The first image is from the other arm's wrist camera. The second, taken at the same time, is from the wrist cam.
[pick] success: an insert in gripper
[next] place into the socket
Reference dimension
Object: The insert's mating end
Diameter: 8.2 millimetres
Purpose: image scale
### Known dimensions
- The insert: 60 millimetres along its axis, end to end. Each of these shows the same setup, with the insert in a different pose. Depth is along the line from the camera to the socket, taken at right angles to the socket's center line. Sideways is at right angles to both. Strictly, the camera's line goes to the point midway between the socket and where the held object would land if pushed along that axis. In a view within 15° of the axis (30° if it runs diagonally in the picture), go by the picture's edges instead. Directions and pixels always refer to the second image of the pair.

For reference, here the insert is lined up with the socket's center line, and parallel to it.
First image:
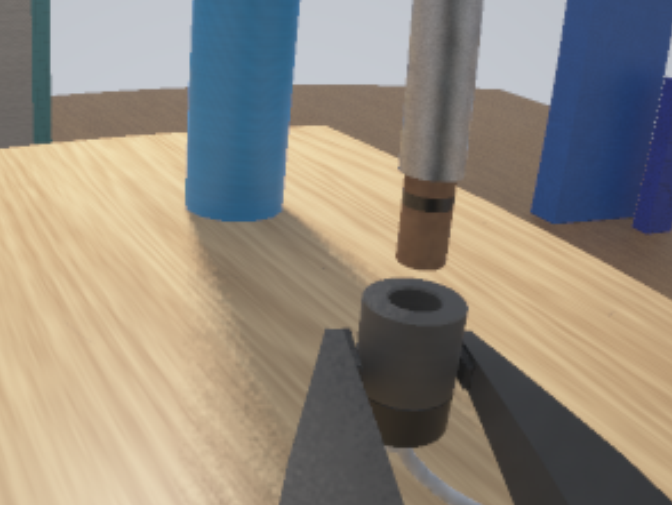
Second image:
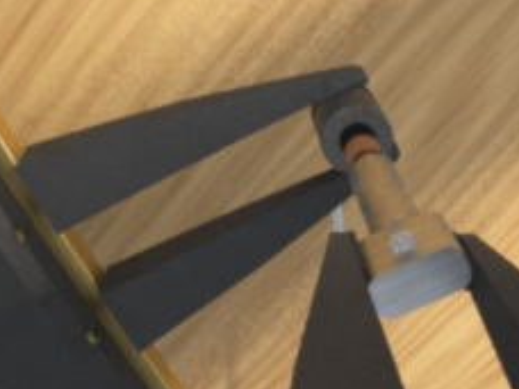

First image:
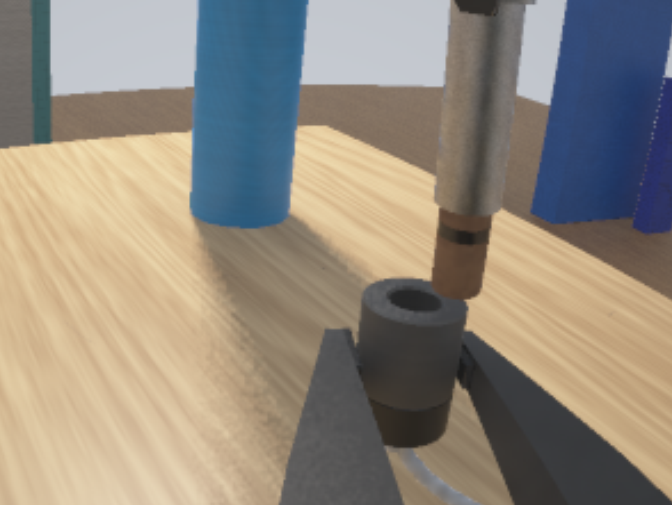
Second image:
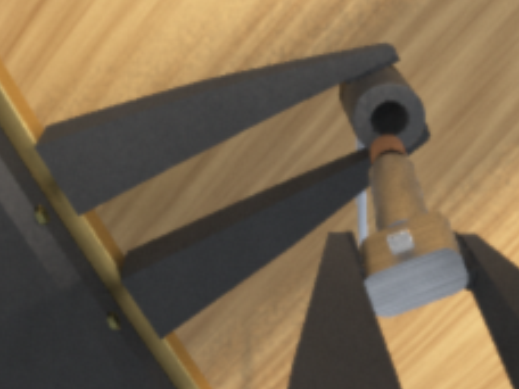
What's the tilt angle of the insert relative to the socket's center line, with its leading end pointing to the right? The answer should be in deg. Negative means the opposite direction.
5
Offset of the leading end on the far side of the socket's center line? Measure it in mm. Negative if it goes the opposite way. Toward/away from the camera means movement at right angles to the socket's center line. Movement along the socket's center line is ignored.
5
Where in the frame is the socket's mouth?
(389, 119)
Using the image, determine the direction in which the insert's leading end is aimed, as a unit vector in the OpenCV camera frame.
[0.06, -0.50, 0.86]
